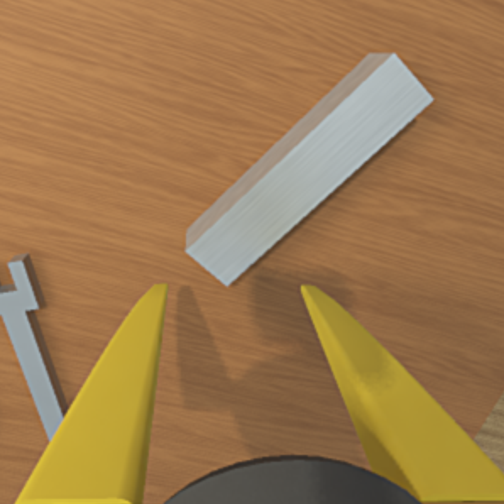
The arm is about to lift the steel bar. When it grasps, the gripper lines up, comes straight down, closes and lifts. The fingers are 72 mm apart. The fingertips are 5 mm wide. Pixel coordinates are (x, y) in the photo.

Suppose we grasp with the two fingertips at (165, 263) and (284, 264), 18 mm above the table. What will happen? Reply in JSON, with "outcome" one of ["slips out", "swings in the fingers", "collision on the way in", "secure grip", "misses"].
{"outcome": "slips out"}
